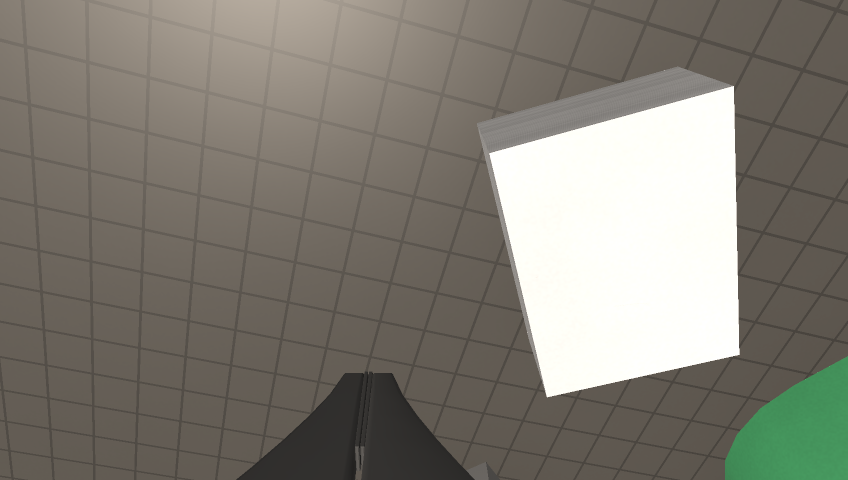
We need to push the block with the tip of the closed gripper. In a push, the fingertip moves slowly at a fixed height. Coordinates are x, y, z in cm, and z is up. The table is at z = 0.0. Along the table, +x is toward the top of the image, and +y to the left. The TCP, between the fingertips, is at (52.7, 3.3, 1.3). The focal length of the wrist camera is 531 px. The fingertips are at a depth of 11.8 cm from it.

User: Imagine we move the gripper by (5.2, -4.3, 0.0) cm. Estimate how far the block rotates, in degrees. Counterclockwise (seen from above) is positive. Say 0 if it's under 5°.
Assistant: -40
